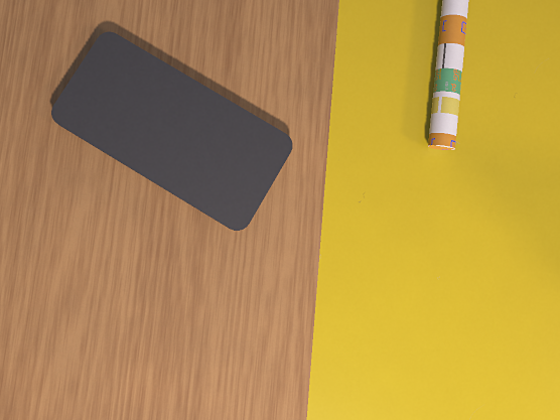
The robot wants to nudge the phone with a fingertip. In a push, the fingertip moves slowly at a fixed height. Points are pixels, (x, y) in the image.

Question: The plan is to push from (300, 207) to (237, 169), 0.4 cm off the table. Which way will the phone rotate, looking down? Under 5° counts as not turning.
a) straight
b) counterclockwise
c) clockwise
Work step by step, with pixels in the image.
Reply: In the image, it goes mostly left.
The center of mass is at (172, 129).
The push's line passes through the center of mass.
Pushing left, through the center of mass, slides it with almost no turn.
Answer: a
